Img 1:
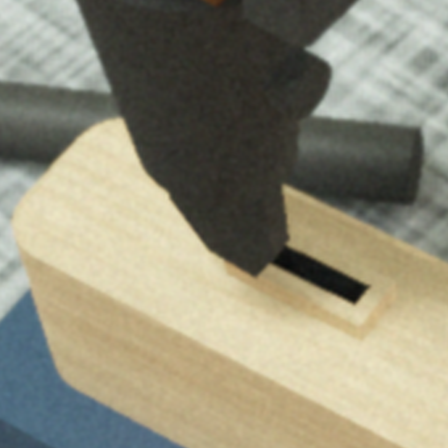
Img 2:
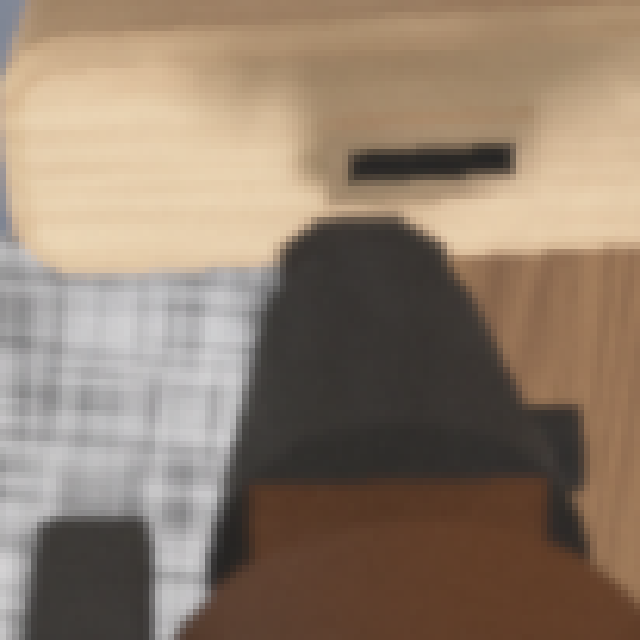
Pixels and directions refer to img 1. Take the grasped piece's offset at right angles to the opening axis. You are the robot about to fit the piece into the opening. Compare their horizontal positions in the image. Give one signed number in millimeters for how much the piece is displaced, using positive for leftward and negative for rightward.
+6.5 mm

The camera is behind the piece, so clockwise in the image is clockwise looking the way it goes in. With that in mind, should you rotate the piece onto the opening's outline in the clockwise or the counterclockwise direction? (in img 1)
Rotate it in the counterclockwise direction.
